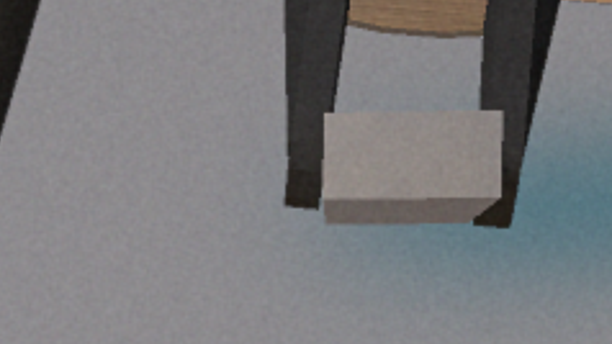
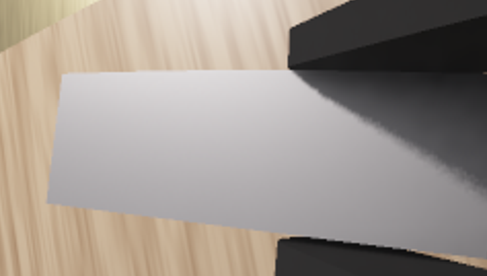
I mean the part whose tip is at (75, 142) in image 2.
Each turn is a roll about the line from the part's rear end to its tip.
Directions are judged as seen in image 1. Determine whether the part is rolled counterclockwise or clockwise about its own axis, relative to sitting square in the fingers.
Counterclockwise

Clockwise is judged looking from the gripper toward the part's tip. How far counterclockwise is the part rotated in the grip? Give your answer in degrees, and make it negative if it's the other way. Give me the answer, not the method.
-6

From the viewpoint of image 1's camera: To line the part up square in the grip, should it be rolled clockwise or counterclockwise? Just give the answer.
Clockwise

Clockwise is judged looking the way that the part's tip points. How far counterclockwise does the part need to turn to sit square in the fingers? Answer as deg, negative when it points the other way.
6
